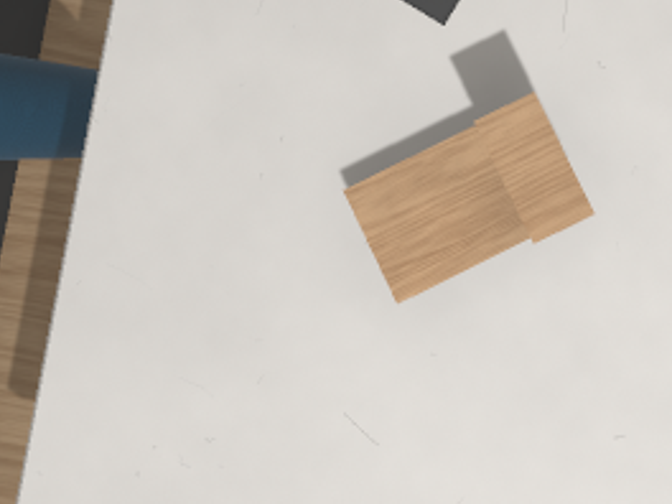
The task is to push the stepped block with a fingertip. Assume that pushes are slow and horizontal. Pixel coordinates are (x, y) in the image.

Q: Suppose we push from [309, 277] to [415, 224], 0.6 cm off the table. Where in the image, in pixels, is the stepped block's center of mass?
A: [495, 185]

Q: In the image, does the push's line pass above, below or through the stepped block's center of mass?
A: Through it

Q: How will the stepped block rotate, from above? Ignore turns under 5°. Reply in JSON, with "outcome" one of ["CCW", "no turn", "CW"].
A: {"outcome": "no turn"}
